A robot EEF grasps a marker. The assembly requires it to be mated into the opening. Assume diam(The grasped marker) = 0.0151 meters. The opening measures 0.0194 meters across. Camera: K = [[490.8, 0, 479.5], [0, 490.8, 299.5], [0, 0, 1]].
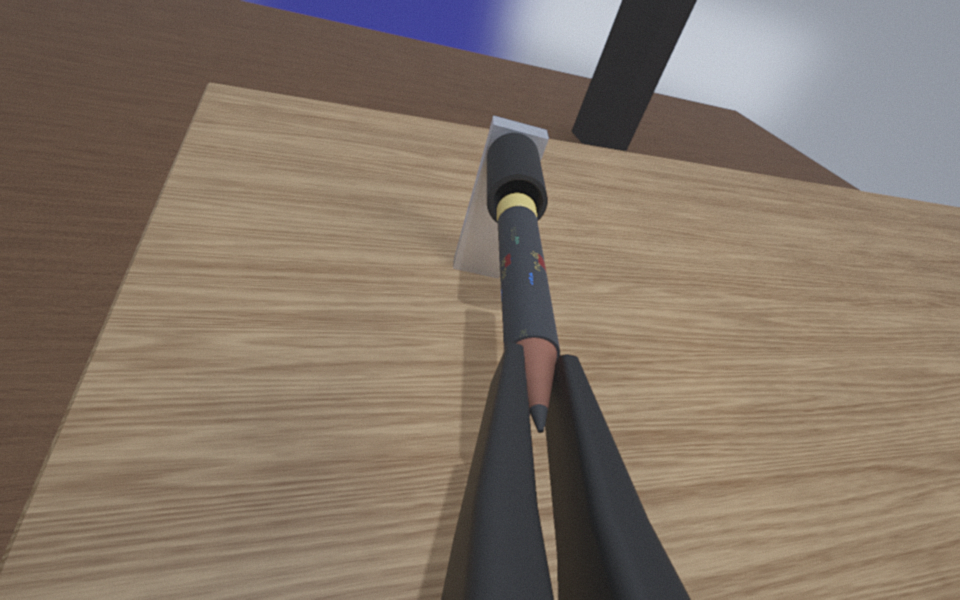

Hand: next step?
It's lined up and straight, so push it straight in.

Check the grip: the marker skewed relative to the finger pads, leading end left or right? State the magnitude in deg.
Left, 1°
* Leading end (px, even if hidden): x=516, y=209
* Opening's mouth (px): x=517, y=202
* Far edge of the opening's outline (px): x=519, y=223
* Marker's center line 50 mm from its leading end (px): x=524, y=288
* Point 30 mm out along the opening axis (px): x=521, y=243
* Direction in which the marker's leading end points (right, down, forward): [0.00, -0.63, 0.78]
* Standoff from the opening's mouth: 6.3 mm
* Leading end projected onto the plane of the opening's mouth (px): x=515, y=202
